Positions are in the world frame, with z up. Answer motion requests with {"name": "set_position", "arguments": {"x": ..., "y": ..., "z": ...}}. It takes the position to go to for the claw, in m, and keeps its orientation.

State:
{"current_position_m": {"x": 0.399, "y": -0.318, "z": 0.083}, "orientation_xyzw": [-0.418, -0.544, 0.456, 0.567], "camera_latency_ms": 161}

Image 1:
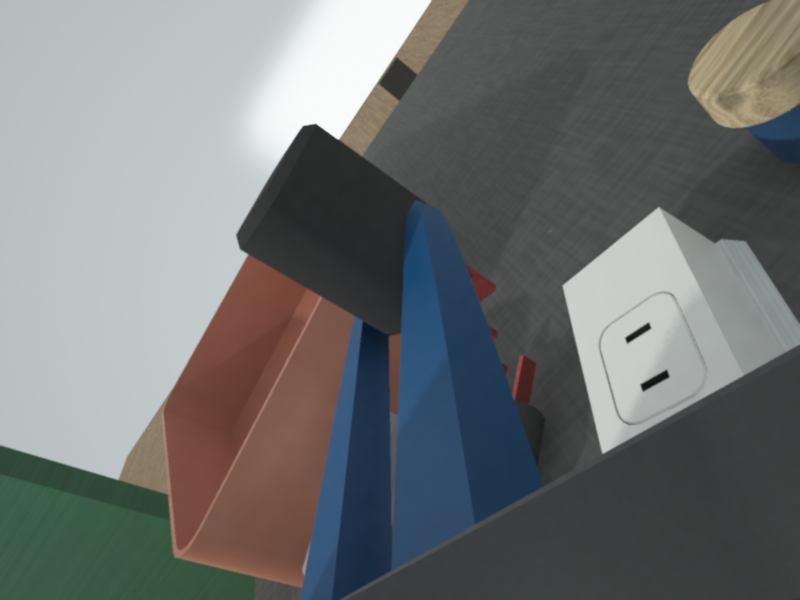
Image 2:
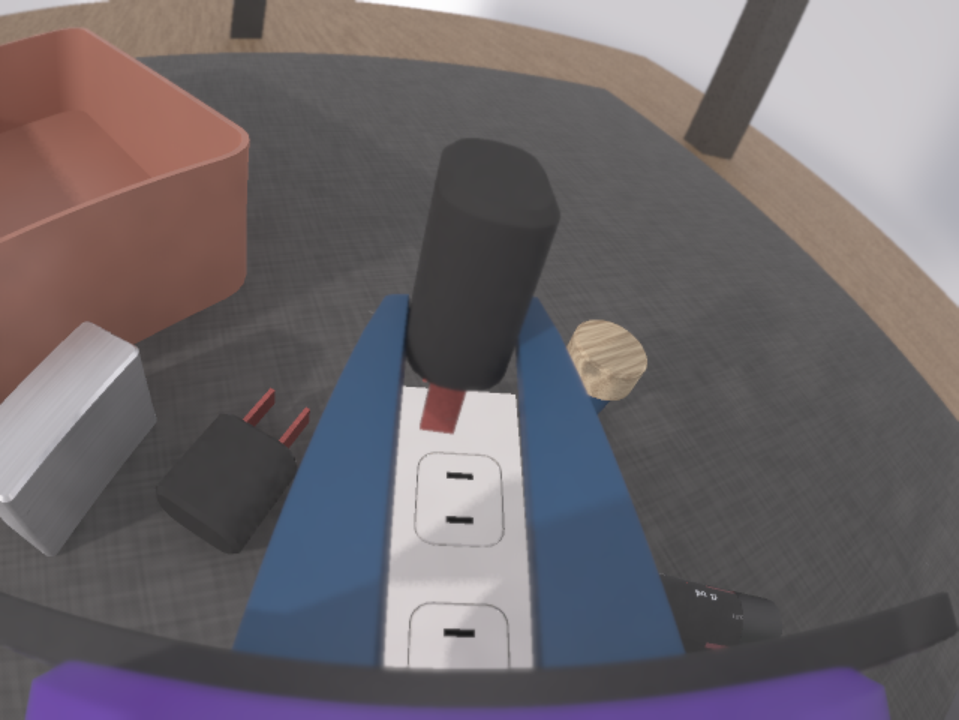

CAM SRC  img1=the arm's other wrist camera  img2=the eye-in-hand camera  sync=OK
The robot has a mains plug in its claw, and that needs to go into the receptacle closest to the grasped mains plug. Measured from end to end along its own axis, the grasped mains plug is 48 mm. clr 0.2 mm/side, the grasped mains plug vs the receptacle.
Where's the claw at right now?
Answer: {"x": 0.399, "y": -0.318, "z": 0.083}
